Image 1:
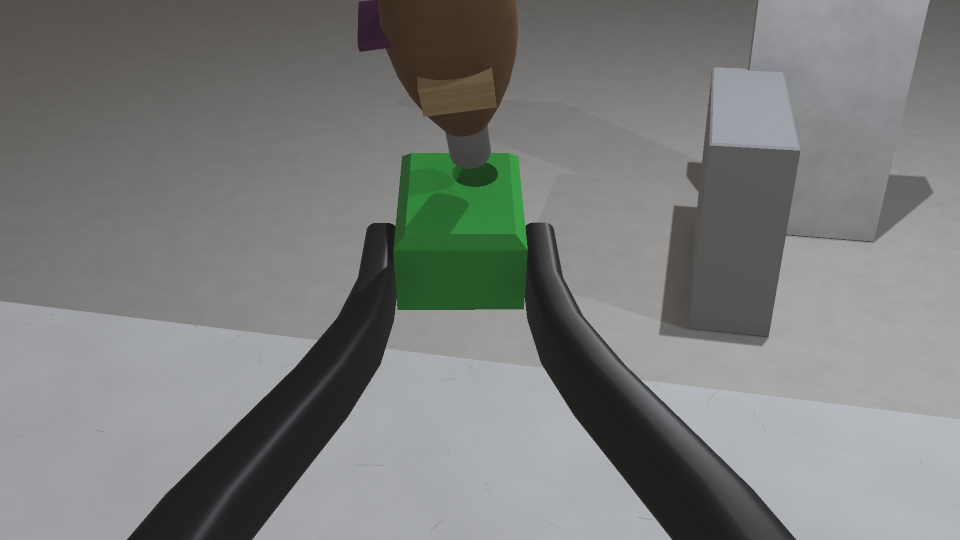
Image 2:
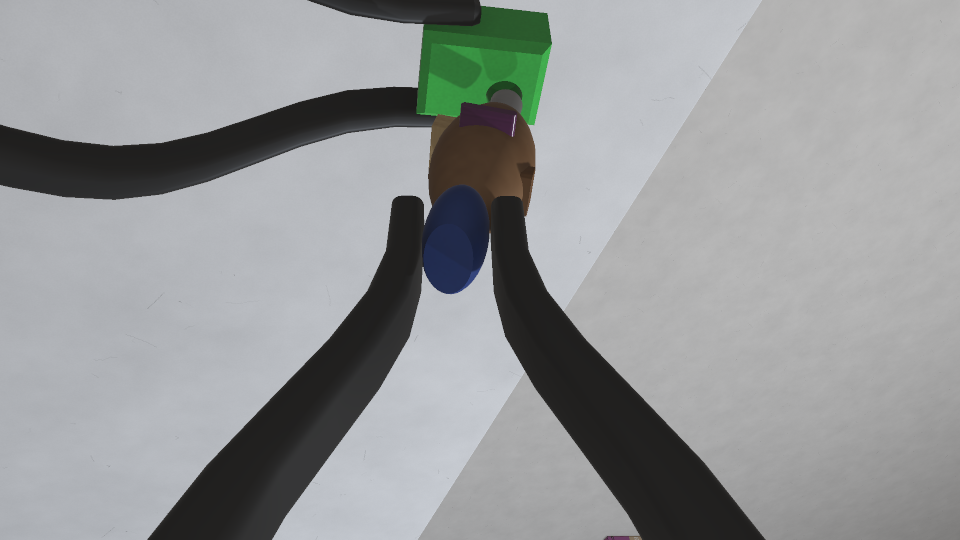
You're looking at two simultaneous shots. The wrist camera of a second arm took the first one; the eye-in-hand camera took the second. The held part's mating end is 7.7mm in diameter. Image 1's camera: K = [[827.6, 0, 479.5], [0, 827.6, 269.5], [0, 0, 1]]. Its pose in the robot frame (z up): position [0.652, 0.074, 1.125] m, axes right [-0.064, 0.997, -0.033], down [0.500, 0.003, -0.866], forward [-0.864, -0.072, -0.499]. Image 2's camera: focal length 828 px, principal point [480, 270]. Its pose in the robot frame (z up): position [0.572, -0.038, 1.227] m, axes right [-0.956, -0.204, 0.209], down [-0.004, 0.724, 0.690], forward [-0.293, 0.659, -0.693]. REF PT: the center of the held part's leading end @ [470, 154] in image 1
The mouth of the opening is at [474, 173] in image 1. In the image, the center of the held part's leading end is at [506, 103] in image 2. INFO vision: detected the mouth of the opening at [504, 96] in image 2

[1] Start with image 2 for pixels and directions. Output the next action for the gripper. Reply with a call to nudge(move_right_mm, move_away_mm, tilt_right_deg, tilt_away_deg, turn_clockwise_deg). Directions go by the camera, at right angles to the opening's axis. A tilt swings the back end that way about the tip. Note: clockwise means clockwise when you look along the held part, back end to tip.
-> nudge(-0.5, 0.8, 11, 10, 0)
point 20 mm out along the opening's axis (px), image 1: [475, 77]
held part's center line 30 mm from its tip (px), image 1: [449, 20]
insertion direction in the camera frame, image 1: [-0.01, 0.76, 0.65]
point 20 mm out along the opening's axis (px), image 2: [507, 148]
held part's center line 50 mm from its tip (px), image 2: [463, 219]
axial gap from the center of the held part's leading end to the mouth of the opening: 4.1 mm
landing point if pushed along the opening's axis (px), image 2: [505, 93]
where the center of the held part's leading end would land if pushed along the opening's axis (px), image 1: [470, 172]
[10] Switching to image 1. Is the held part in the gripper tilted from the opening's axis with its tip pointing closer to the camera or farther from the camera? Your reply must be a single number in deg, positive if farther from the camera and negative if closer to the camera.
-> 13
